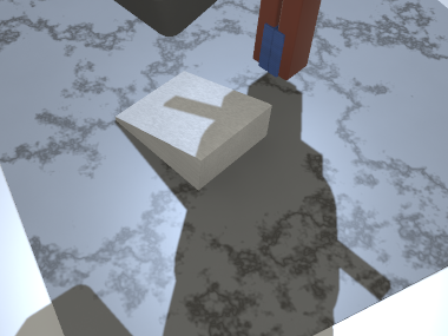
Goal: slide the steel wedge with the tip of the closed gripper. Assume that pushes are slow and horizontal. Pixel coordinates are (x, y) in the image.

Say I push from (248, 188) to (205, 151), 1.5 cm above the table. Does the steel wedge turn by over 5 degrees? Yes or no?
Yes
